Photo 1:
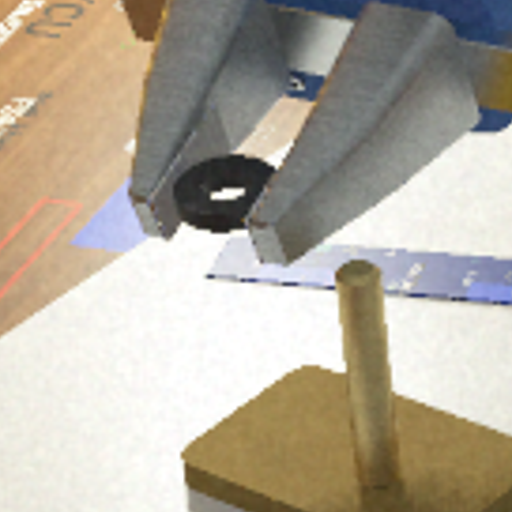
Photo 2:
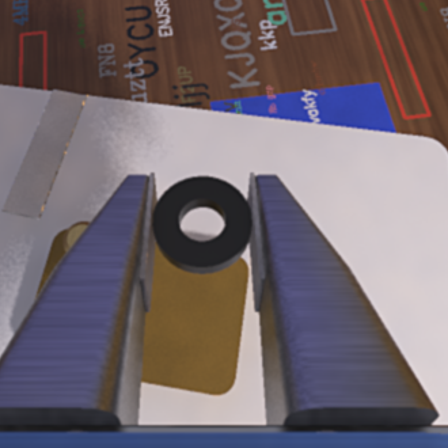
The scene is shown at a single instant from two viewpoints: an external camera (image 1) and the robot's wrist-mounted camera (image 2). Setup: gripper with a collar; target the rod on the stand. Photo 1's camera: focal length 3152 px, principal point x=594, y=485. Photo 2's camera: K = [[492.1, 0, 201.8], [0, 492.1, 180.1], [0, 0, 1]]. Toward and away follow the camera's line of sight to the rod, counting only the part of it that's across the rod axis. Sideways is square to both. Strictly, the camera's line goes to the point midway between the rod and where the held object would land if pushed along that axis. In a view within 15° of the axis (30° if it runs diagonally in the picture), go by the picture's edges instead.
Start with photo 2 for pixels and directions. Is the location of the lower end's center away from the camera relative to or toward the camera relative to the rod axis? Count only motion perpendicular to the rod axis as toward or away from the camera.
Toward
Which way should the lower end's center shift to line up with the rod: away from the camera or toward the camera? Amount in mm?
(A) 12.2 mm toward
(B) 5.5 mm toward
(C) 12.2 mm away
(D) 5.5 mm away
C
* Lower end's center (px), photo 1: x=229, y=203
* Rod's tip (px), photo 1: x=357, y=268
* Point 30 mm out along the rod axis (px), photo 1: x=344, y=147
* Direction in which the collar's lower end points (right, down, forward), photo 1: [0.06, 0.77, 0.63]
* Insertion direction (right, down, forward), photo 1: [0.05, 0.82, 0.57]
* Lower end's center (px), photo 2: x=202, y=227
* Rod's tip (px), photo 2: x=81, y=237
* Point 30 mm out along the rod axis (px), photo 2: x=48, y=193
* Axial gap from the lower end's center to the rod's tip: 9.4 mm
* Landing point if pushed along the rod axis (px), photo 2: x=202, y=239
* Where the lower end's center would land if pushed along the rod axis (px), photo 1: x=234, y=239
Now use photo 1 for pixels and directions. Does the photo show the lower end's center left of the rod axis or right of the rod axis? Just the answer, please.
Left
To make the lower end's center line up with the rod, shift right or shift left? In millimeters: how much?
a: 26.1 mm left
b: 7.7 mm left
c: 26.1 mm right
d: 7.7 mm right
c
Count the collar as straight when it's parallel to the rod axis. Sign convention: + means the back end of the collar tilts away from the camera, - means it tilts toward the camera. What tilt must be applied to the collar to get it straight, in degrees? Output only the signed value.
+4
